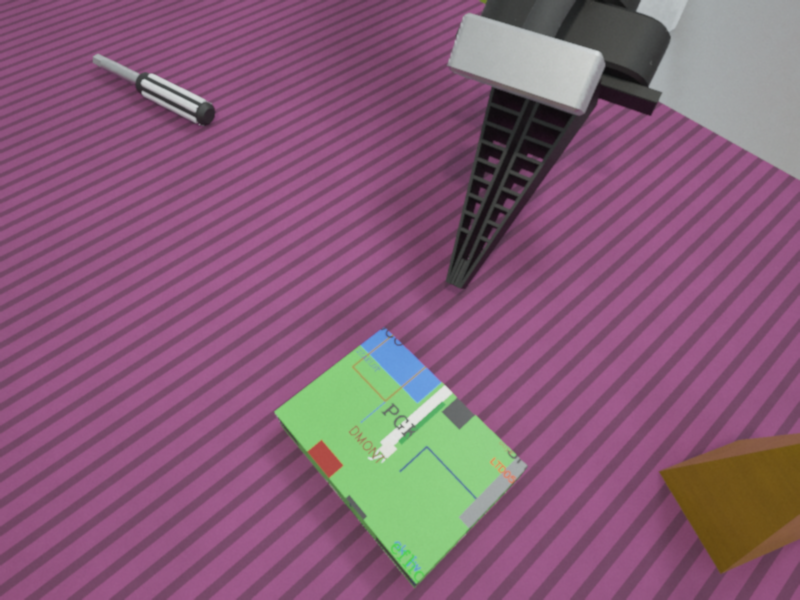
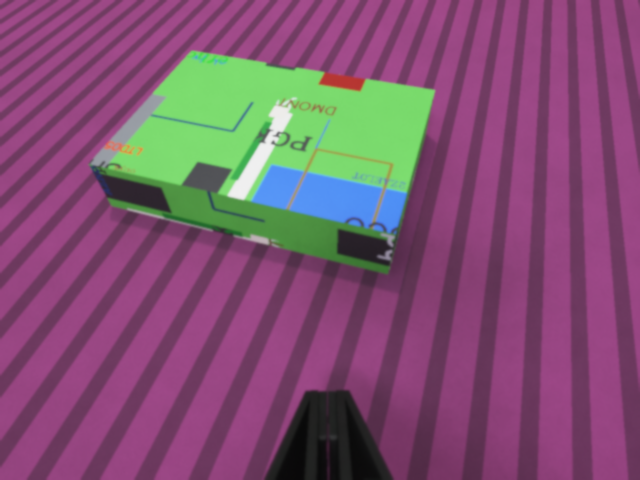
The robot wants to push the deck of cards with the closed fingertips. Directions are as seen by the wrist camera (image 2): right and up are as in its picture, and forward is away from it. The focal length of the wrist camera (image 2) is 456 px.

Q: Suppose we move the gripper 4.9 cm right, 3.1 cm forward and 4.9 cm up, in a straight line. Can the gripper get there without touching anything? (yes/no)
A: yes
